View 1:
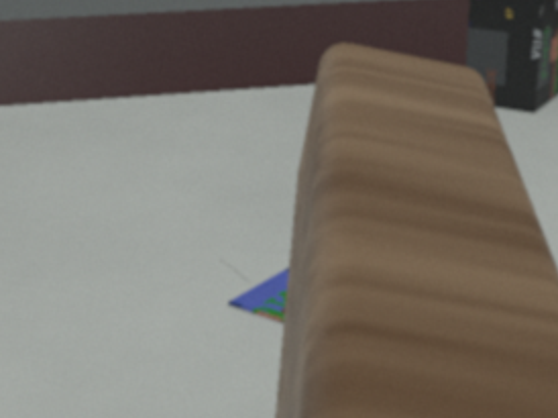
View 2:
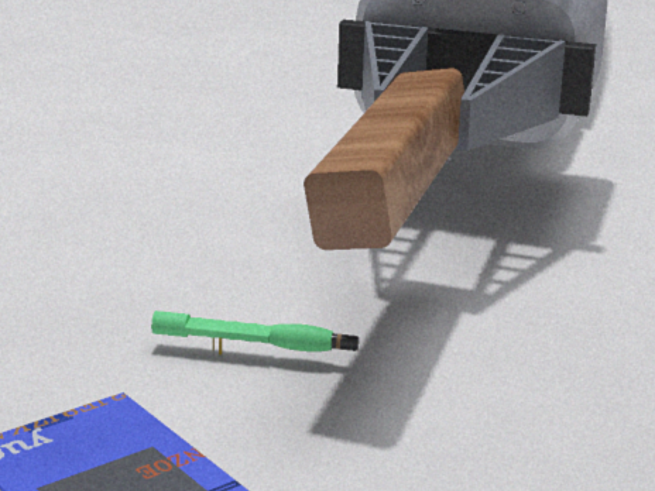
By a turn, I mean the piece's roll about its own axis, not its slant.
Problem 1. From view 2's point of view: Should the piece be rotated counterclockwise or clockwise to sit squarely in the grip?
Clockwise

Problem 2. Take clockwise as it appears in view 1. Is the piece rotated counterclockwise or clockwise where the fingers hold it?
Clockwise

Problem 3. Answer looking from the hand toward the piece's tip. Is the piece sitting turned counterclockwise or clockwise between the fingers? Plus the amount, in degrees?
Clockwise, 11°
